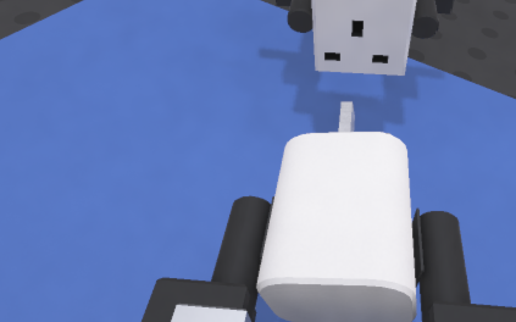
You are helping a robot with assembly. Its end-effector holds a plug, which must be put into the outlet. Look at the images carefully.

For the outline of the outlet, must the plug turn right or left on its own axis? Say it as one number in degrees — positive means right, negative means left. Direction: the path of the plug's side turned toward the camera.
8.3
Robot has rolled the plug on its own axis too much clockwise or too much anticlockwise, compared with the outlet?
anticlockwise
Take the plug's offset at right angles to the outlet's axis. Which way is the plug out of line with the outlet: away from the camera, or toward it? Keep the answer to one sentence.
It is out of line away from the camera.
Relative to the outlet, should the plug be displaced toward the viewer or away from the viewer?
Toward the viewer
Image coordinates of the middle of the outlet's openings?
(356, 42)
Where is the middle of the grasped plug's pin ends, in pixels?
(350, 121)
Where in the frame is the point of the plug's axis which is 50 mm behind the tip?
(341, 260)
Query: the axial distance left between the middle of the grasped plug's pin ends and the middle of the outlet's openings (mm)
40.5 mm
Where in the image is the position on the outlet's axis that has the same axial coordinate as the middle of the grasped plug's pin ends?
(352, 113)
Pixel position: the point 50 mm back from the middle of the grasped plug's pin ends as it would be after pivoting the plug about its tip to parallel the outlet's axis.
(341, 260)
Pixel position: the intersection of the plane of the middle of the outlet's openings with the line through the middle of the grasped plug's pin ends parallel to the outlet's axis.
(355, 49)
